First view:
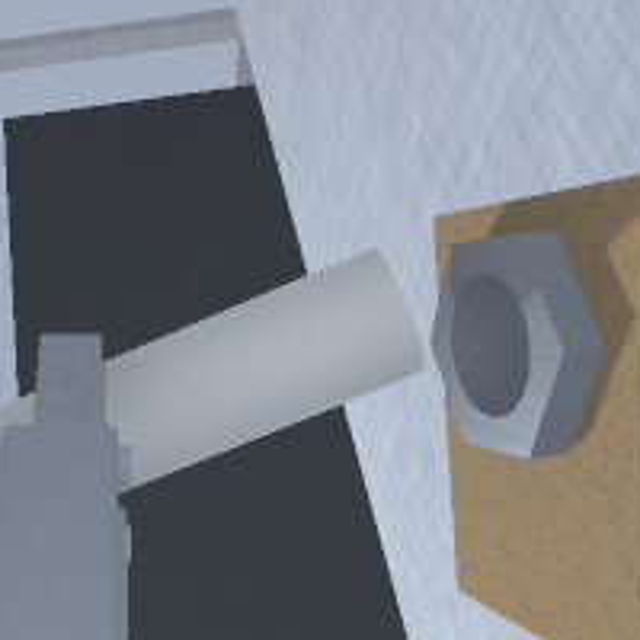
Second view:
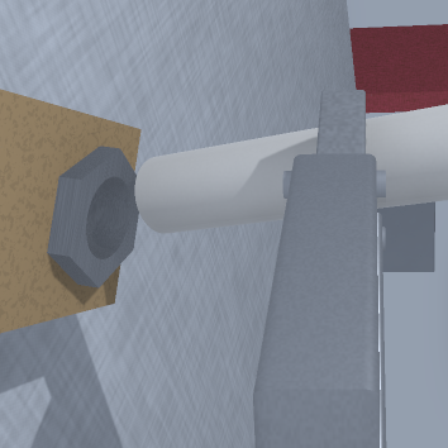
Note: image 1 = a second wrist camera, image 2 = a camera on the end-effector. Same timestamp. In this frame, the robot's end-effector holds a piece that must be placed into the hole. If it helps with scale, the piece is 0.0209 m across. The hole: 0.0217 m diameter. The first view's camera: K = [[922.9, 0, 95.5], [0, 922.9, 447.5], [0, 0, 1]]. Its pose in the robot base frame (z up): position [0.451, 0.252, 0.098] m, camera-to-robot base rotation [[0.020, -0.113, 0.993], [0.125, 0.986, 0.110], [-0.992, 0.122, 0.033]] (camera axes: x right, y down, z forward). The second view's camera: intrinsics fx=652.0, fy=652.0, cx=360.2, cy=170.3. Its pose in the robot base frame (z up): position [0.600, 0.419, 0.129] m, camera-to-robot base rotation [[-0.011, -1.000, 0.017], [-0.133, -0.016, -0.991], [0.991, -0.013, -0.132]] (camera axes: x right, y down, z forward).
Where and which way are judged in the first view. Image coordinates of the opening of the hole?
[487, 346]

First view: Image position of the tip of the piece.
[396, 310]

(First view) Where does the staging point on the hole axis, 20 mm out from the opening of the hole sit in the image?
[360, 364]

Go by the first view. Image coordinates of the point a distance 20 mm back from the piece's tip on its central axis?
[274, 360]

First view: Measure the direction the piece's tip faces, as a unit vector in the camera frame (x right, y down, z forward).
[0.91, -0.37, -0.18]

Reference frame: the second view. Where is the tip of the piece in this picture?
[162, 194]

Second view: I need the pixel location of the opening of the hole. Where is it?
[109, 217]

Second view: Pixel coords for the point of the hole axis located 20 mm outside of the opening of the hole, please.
[182, 228]

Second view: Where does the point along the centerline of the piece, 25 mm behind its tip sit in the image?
[240, 183]

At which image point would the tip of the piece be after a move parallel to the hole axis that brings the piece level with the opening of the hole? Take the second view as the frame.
[126, 189]

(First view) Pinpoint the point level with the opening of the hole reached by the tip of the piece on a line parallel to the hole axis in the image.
[459, 301]

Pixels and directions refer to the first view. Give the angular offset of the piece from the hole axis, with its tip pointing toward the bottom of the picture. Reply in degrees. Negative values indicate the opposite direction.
-15

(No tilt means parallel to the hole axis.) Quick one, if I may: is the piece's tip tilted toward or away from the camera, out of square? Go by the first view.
Toward

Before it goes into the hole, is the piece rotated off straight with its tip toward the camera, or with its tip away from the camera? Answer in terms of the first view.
It's rotated with its tip toward the camera.

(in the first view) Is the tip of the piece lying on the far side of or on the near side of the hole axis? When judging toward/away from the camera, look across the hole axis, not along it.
Far side

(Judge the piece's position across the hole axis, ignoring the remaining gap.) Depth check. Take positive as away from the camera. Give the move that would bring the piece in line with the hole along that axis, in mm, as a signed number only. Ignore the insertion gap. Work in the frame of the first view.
-7.0

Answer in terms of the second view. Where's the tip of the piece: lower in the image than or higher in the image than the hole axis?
Higher

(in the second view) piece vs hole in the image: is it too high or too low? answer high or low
high
